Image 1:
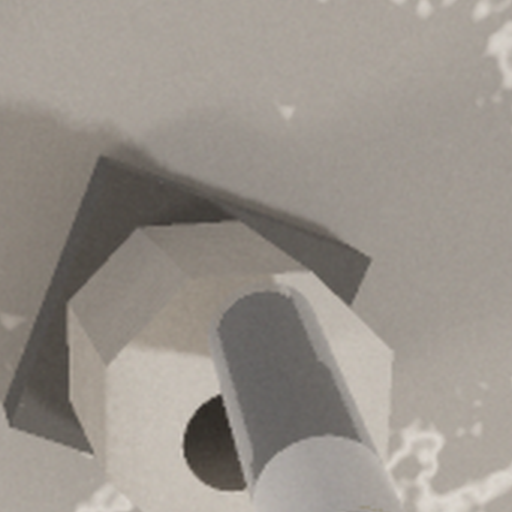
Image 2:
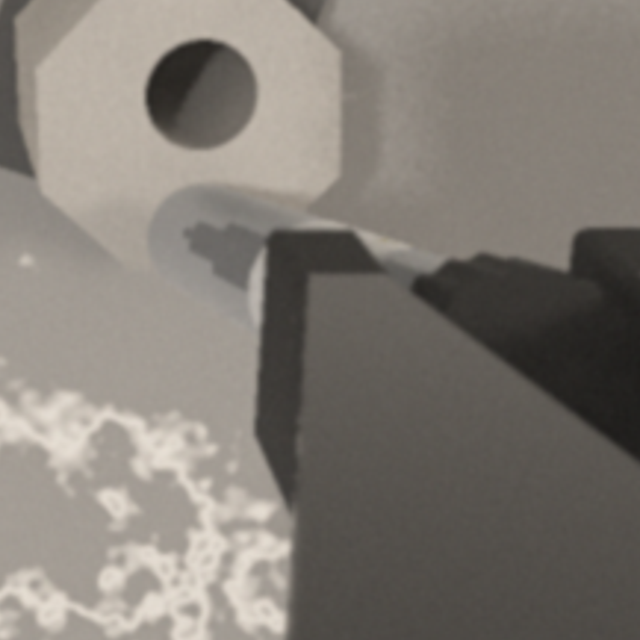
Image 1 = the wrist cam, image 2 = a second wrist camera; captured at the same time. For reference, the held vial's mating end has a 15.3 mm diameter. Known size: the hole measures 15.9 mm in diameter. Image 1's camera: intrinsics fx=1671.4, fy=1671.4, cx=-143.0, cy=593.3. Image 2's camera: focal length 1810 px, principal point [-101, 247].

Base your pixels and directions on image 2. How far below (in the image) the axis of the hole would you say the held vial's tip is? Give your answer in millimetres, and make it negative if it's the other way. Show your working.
Tip at [200, 237], hole at [201, 95]
Gap along the axis ≈ 7.9 mm
Pushed straight in, it lands at [191, 223]
Its miss has a component of 128.7 px toward the bottom of the picture
Scale that way ≈ 6.93 px/mm
Offset = 128.7 / 6.93 = 18.6 mm
So: 18.6
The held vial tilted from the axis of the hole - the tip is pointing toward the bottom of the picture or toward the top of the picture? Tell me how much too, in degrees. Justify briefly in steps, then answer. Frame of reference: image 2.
Tip at [200, 237]
30 mm back along its center line: [259, 264]
If it were straight, that would be at [238, 301]
The difference has a component of 35.9 px toward the top of the picture
At about 7.87 px/mm, that's 35.9 / 7.87 = 4.6 mm
Its rear end leans asin(4.6 / 30) = 9° that way, so its tip points toward the bottom of the picture
So: down, 9°
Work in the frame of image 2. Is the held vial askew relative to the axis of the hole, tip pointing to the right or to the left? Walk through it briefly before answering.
Tip at [200, 237]
30 mm back along its center line: [259, 264]
If it were straight, that would be at [238, 301]
The difference has a component of 19.1 px to the right
At about 8.2 px/mm, that's 19.1 / 8.2 = 2.3 mm
Its rear end leans asin(2.3 / 30) = 4° that way, so its tip points to the left
So: left
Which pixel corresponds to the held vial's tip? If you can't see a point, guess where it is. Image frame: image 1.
[261, 330]
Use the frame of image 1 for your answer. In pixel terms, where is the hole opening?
[235, 441]
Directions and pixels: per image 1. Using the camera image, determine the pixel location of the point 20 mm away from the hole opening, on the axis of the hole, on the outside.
[265, 480]
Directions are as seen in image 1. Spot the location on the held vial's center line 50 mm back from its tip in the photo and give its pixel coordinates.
[316, 483]
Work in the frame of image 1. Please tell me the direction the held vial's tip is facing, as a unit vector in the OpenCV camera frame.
[0.08, -0.49, 0.87]
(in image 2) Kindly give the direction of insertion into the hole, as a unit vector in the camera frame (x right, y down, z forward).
[0.00, -0.26, 0.96]
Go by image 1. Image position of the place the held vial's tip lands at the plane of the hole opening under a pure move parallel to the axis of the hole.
[249, 319]
